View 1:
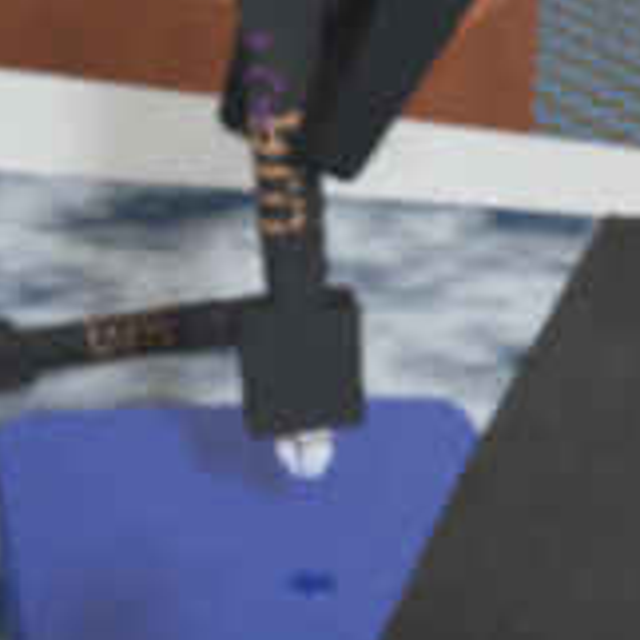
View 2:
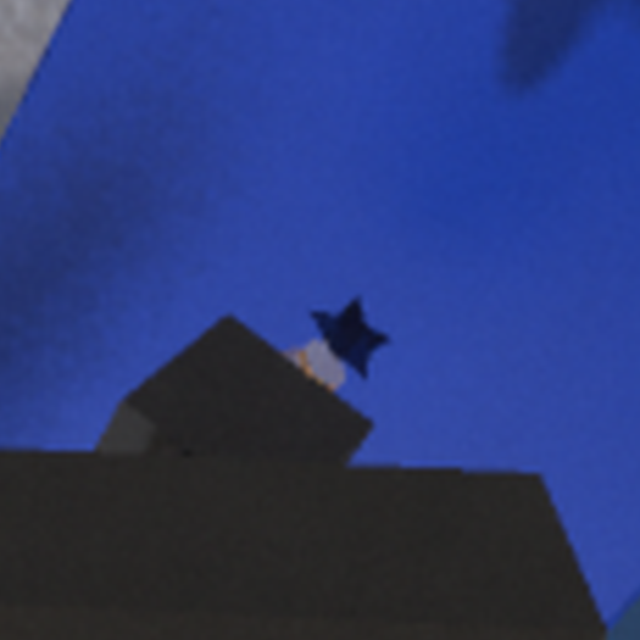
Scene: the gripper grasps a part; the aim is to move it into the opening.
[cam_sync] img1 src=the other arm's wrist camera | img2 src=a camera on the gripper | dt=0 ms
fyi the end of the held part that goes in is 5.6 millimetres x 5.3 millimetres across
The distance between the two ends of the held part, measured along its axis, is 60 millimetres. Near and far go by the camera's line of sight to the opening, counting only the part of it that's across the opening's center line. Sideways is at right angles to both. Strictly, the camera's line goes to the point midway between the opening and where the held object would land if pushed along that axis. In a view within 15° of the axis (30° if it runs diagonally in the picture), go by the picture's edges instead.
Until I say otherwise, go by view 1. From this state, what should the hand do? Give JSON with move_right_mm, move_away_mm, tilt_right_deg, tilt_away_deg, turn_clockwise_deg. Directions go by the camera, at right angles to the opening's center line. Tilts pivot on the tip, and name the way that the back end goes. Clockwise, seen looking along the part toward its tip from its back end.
{"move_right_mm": 0.4, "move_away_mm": -4.2, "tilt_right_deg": 3, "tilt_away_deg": 4, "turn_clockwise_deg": 1}
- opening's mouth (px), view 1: [311, 582]
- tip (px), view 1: [307, 472]
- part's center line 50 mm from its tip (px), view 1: [278, 15]
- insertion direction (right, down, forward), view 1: [-0.05, 0.89, 0.45]
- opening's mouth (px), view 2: [347, 337]
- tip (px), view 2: [323, 360]
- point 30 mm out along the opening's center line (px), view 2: [180, 524]
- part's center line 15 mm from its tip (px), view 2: [218, 456]
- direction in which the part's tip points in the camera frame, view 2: [0.57, -0.42, 0.71]
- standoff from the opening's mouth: 11.2 mm
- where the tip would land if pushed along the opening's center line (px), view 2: [378, 298]
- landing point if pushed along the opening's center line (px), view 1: [307, 566]
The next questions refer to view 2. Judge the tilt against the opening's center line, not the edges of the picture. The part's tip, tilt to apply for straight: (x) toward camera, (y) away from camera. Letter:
y
